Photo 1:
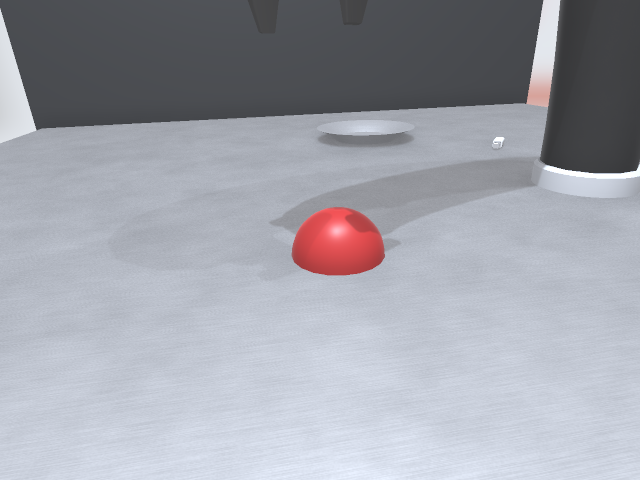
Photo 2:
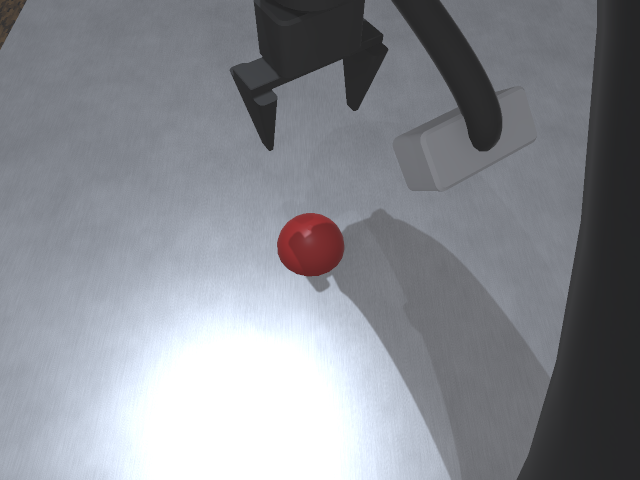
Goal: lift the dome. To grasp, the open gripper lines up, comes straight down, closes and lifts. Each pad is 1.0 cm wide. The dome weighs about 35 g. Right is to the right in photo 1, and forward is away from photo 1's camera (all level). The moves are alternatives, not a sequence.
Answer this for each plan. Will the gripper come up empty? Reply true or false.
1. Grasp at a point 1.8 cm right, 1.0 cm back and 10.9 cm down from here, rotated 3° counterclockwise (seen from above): true
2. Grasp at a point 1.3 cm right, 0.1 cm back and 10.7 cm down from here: true
